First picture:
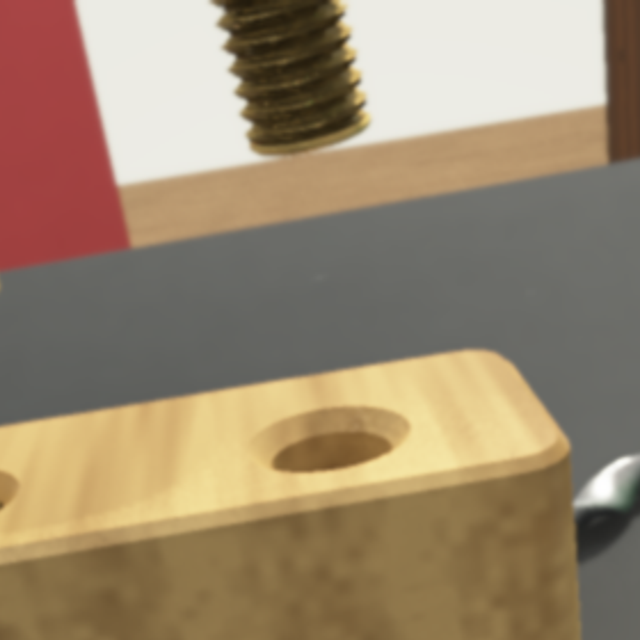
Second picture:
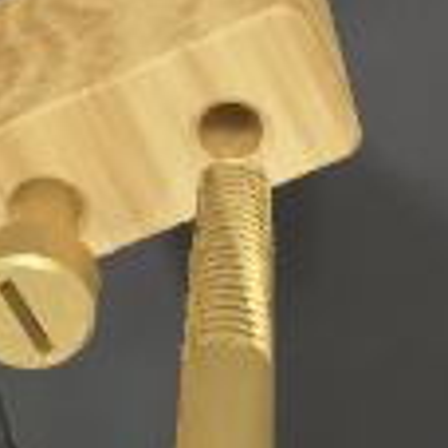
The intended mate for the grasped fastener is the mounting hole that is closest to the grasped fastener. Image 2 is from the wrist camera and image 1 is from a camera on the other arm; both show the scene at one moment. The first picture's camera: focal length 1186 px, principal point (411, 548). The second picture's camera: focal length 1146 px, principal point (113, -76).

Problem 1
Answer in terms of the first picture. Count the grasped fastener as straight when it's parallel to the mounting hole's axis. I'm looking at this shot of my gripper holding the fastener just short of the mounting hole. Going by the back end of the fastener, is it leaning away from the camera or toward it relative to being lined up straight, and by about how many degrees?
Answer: Toward the camera, 4°
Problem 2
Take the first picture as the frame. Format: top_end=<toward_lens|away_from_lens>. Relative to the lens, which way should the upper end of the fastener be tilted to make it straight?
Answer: top_end=away_from_lens
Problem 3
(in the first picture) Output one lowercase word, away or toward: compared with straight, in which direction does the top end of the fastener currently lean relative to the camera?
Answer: toward
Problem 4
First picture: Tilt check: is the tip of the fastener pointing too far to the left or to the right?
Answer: right
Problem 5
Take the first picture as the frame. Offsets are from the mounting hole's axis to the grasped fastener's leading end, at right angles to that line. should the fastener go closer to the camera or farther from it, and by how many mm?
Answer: closer to the camera, 6.7 mm
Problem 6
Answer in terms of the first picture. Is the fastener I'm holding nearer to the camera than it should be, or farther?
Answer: It's farther than it should be.
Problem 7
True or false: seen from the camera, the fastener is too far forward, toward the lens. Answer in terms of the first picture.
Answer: False
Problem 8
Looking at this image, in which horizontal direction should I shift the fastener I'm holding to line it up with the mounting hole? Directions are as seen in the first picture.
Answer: To the left.
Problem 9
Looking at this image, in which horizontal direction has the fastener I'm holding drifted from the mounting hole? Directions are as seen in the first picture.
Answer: To the right.
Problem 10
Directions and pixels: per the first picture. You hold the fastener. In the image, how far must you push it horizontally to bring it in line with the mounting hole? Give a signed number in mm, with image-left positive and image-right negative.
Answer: +2.7 mm
